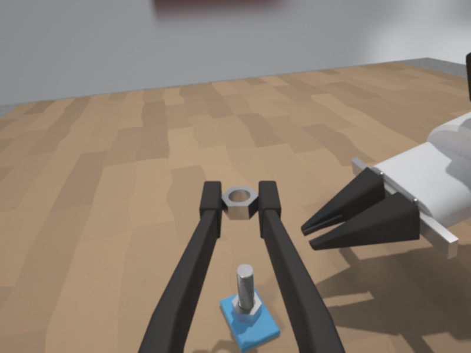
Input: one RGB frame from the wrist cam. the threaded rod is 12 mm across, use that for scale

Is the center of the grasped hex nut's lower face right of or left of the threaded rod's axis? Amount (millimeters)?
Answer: 0.6 mm left
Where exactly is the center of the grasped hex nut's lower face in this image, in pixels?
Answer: (240, 209)
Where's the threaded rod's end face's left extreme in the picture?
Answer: (236, 270)
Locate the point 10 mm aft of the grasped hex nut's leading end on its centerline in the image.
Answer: (239, 196)
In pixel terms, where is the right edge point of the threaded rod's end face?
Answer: (253, 269)
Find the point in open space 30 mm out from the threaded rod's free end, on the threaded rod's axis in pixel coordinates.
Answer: (243, 237)
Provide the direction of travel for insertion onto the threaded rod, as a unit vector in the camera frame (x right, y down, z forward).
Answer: [0.06, 0.86, 0.50]
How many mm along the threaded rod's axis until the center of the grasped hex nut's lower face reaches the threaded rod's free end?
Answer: 51.2 mm
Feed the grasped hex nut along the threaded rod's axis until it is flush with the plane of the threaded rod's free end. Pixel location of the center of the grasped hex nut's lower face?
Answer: (244, 269)
